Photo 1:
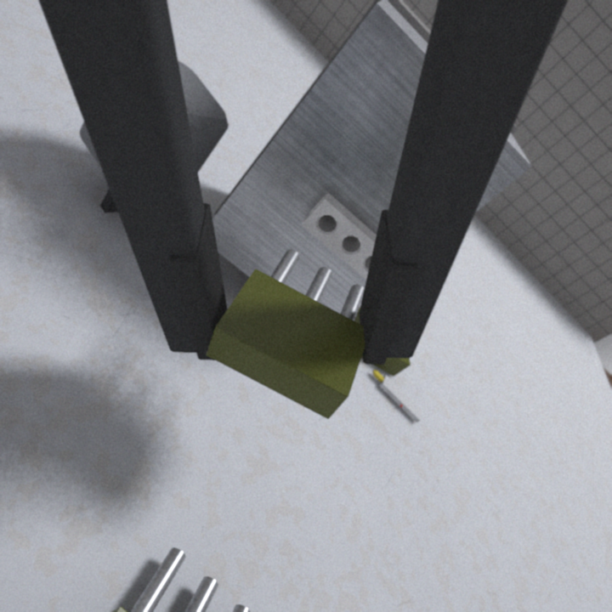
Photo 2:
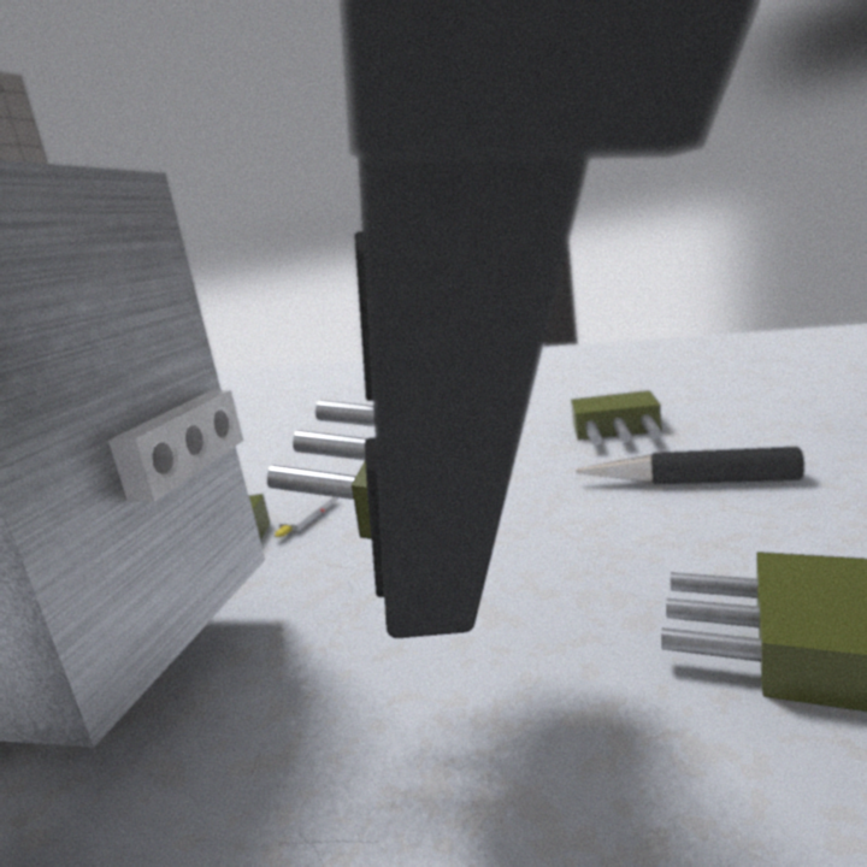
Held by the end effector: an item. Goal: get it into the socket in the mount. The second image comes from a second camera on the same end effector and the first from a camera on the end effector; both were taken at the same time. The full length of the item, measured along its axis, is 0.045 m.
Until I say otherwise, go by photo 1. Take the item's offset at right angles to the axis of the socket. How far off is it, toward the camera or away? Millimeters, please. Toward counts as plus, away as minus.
+3.1 mm
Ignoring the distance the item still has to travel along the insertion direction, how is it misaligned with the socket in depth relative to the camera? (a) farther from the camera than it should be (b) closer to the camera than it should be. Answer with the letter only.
b
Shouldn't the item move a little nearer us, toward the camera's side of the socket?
No
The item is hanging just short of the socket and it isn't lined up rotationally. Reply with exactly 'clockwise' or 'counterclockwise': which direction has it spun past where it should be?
counterclockwise
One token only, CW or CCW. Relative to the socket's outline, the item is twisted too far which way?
CCW
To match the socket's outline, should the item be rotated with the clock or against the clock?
with
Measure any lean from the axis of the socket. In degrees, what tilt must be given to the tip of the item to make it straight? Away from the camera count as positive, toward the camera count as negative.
+8°
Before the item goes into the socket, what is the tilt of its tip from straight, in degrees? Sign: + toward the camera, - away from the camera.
+8°
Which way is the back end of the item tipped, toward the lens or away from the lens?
Away from the lens
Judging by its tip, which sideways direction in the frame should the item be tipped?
Left
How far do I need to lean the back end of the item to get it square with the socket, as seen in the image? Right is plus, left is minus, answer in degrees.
6°
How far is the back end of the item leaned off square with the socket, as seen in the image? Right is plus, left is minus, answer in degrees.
-6°
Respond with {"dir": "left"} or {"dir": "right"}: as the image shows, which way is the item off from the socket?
{"dir": "left"}
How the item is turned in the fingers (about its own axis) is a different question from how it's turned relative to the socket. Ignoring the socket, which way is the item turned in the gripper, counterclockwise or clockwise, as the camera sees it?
It's turned clockwise in the gripper.
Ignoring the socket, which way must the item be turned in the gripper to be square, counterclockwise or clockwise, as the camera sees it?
It must be turned counterclockwise in the gripper.
